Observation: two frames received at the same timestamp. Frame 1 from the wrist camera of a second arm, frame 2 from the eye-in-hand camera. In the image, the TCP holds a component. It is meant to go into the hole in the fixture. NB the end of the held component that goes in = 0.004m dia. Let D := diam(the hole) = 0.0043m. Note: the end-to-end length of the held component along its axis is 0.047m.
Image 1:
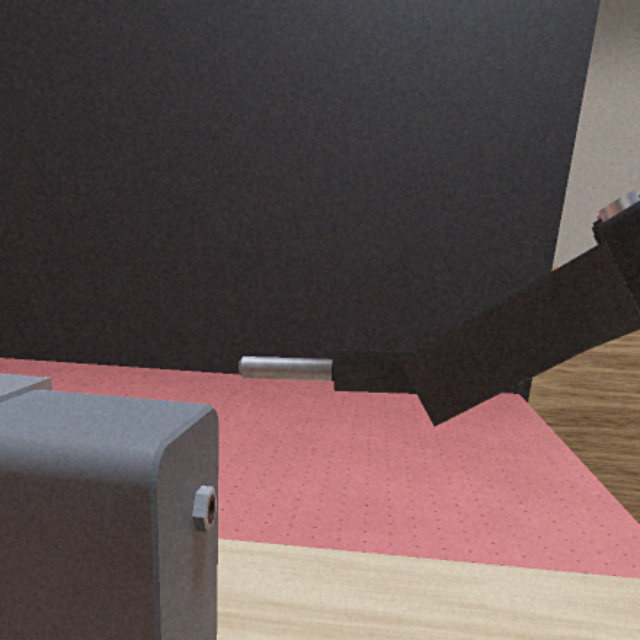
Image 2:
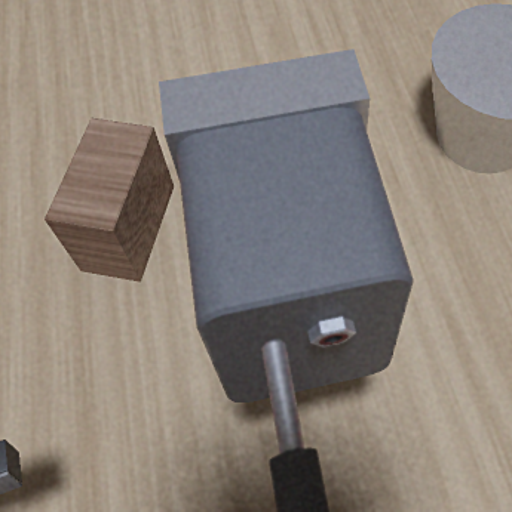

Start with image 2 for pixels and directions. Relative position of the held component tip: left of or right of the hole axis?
left
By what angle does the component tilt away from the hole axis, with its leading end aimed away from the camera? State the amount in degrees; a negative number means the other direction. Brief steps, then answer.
Leading end at [273, 343]
20 mm back along its center line: [295, 470]
If it were straight, that would be at [295, 471]
The difference has a component of 1.0 px closer to the camera
At about 1.13 px/mm, that's 1.0 / 1.13 = 0.9 mm
Its rear end leans asin(0.9 / 20) = 3° that way, so its leading end points farther from the camera
So: 3
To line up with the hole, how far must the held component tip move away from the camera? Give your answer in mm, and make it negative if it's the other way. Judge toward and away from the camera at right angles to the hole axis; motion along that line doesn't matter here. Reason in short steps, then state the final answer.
Image 2: leading end at [273, 343], hole at [333, 339]
Image 1: leading end at [240, 367], hole at [211, 509]
Let g be the gap along the axis, d the offset away from image 2's camera, and s the offset to the right in image 2
s ≈ -11.5 mm
In image 2 it looks -1.7 mm out along the axis: 0.96 g + 0.29 d + 0.01 s = -1.7
In image 1 it looks -27.2 mm across the axis (down is positive): 0.91 d - 0.42 s = -27.2
Solving: g = 9.0 mm, d = -35.2 mm
So: 35.2
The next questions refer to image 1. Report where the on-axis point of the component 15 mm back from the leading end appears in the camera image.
[319, 369]
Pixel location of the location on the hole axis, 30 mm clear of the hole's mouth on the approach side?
[343, 523]
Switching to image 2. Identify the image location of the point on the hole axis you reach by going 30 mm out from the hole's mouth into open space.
[368, 489]
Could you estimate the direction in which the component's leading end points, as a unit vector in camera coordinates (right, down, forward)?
[-0.21, -0.76, 0.61]
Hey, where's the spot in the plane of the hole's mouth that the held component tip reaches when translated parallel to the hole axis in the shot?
[263, 292]
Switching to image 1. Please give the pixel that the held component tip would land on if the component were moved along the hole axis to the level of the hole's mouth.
[193, 363]
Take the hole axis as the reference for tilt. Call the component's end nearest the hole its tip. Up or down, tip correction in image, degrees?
Up 2°
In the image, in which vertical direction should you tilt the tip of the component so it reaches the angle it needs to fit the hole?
Up
